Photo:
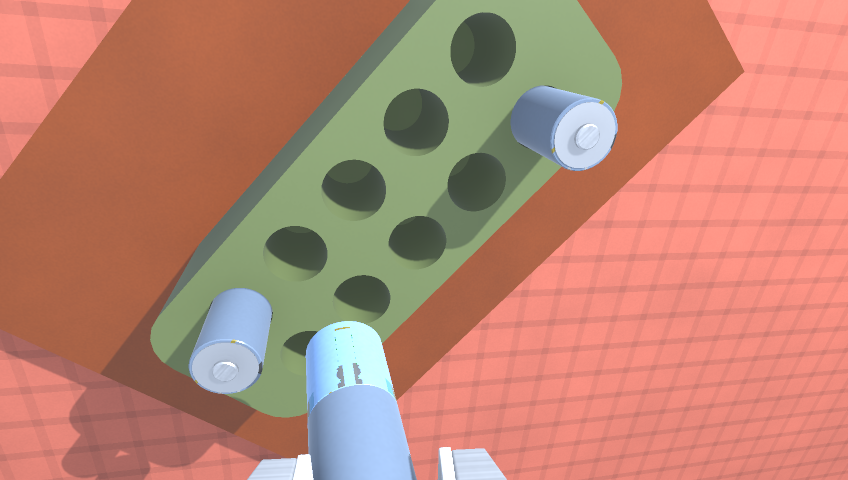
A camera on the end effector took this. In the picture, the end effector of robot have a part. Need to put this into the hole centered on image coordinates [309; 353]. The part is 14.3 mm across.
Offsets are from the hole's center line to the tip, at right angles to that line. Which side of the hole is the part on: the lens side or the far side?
the lens side
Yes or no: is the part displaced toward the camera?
Yes
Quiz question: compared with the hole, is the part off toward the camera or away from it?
Toward it
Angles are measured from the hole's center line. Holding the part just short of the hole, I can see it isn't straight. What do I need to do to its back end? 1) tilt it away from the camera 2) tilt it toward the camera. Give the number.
2
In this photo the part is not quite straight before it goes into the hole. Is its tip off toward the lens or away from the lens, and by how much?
Toward the lens, 2°
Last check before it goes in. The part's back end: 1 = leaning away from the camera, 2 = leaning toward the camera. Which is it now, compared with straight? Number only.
1
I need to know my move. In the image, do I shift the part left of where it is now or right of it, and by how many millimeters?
Left of it, 7.6 mm
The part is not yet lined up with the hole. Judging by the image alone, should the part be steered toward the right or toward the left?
Toward the left
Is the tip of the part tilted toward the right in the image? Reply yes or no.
no
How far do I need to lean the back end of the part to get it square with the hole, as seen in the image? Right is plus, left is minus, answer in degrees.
-3°
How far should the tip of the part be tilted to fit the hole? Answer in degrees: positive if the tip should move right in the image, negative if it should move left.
+3°
